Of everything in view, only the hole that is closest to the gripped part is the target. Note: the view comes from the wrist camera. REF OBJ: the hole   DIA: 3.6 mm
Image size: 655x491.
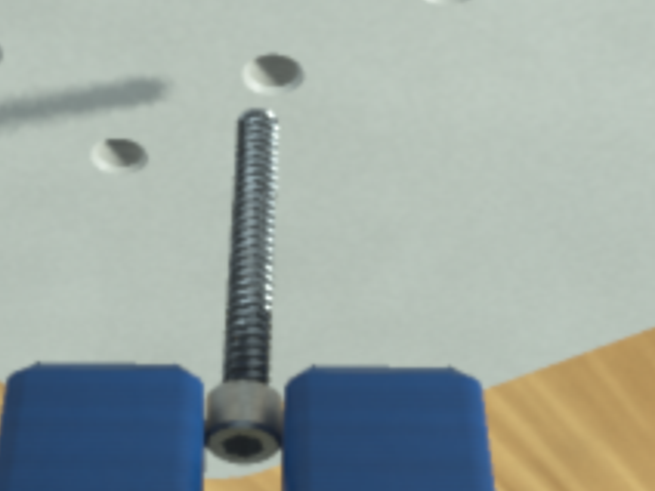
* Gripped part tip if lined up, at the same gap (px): (272, 127)
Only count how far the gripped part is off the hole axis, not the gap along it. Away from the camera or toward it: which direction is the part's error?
Toward the camera.
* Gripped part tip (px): (257, 120)
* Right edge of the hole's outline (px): (298, 75)
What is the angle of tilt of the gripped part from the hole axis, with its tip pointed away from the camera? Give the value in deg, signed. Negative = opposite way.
+3
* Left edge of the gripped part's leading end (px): (237, 119)
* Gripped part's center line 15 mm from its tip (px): (249, 293)
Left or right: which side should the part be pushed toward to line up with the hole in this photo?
right
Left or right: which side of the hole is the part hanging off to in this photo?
left
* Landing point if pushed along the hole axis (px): (259, 68)
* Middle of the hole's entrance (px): (273, 75)
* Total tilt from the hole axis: 3°
